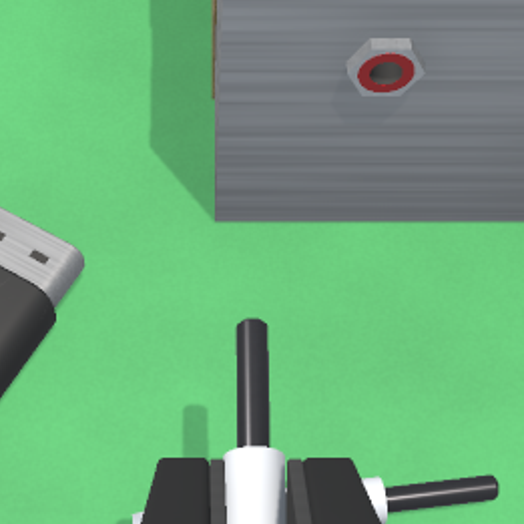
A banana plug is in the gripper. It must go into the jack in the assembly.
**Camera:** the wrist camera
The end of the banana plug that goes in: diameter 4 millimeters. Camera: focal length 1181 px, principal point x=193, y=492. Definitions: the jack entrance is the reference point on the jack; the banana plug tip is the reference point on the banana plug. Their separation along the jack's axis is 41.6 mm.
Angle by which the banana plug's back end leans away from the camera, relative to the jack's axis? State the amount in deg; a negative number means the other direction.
+2.3
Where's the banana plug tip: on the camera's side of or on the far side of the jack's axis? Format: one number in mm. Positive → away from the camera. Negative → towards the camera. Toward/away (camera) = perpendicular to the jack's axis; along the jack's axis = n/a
-5.8
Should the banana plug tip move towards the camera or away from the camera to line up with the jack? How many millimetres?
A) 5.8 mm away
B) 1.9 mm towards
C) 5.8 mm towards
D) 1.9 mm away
A
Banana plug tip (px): x=252, y=322
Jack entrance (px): x=386, y=73
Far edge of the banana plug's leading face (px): x=252, y=327
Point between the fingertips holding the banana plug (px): x=254, y=510
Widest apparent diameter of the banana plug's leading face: 22 px
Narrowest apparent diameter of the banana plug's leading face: 10 px
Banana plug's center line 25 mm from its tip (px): x=254, y=512
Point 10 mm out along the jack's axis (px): x=390, y=131
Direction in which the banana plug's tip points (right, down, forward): [0.00, -0.95, 0.32]
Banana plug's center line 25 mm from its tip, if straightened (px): x=255, y=509
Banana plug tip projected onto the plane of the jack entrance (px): x=246, y=57
